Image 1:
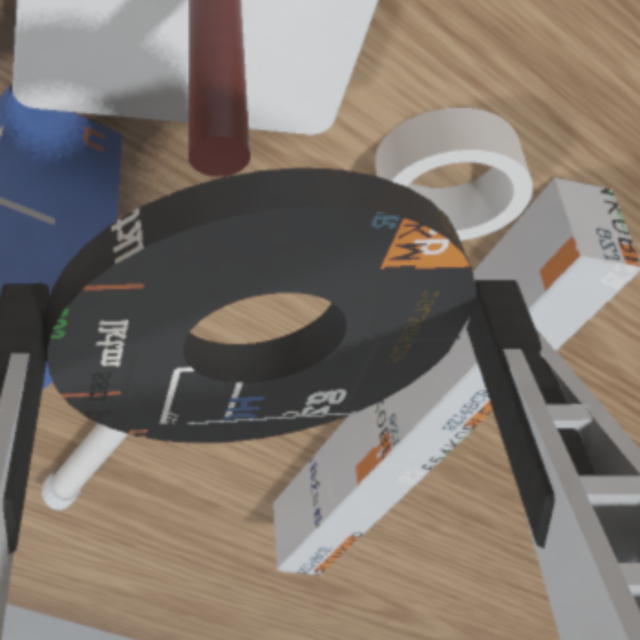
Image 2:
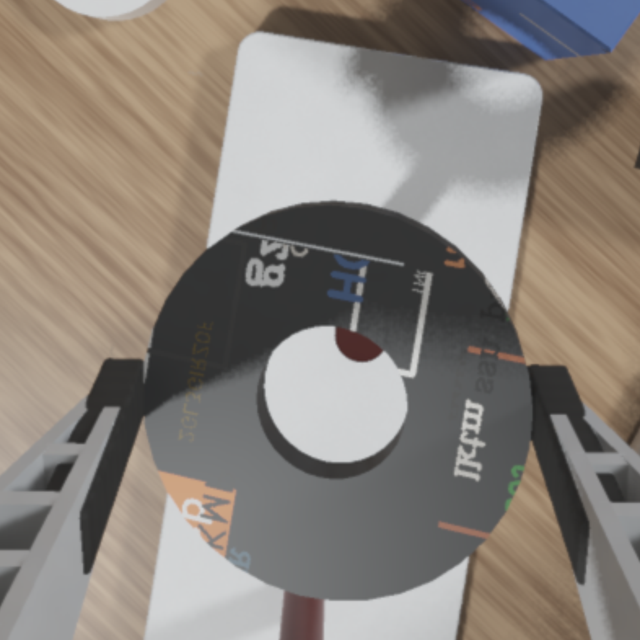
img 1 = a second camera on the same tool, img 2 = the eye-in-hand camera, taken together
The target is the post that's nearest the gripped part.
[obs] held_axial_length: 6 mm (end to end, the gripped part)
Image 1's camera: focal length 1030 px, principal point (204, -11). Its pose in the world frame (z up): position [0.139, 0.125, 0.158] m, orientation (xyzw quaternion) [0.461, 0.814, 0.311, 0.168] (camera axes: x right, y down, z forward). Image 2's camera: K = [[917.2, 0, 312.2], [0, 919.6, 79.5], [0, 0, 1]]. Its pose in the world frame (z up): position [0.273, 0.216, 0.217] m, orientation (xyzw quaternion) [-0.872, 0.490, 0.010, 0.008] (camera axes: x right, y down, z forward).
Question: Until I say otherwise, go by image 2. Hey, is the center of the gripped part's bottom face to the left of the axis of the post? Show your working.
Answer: Leading end at (336, 389), post at (361, 335)
Gap along the axis ≈ 24.4 mm
Pushed straight on, it lands at (336, 341)
Its miss has a component of 25.7 px to the left
Scale that way ≈ 5.9 px/mm
Offset = 25.7 / 5.9 = 4.4 mm
So: yes
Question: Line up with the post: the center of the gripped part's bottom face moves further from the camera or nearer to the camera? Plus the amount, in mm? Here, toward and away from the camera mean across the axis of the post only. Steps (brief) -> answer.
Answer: Image 2: leading end at (336, 389), post at (361, 335)
Image 1: leading end at (257, 300), post at (219, 157)
Let g be the gap along the axis, d the offset away from image 2's camera, and s the offset to the right in image 2
s ≈ -4.4 mm
In image 2 it looks 7.0 mm out along the axis: 0.27 g + 0.96 d + 0.05 s = 7.0
In image 1 it looks 18.4 mm out along the axis: 0.77 g - 0.63 d + 0.02 s = 18.4
Solving: g = 24.5 mm, d = 0.6 mm
So: 0.6 mm nearer
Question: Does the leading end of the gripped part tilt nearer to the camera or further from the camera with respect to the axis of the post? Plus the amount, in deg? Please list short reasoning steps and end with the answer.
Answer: Leading end at (336, 389)
10 mm back along its center line: (326, 413)
If it were straight, that would be at (336, 414)
The difference has a component of 0.6 px nearer to the camera
At about 7.6 px/mm, that's 0.6 / 7.6 = 0.1 mm
Its back end leans asin(0.1 / 10) = 1° that way, so its leading end points further from the camera
So: 1 deg further
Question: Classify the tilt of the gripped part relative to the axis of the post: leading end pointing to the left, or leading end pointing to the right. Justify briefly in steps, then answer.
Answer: Leading end at (336, 389)
10 mm back along its center line: (326, 413)
If it were straight, that would be at (336, 414)
The difference has a component of 9.8 px to the left
At about 7.57 px/mm, that's 9.8 / 7.57 = 1.3 mm
Its back end leans asin(1.3 / 10) = 7° that way, so its leading end points to the right
So: right
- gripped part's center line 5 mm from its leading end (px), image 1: (264, 335)
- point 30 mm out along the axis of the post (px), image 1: (224, 344)
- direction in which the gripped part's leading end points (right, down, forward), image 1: [-0.14, -0.66, 0.74]
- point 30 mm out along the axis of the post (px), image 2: (367, 395)
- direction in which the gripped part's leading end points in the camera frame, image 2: [0.16, 0.01, 0.99]
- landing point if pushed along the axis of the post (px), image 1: (248, 152)
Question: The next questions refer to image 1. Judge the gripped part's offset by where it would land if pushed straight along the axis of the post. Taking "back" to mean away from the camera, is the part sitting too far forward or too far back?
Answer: too far forward
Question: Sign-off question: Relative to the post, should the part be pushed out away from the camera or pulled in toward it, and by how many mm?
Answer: Out away from the camera, 0.8 mm
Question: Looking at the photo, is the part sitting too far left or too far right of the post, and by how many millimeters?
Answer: Too far right, 4.3 mm
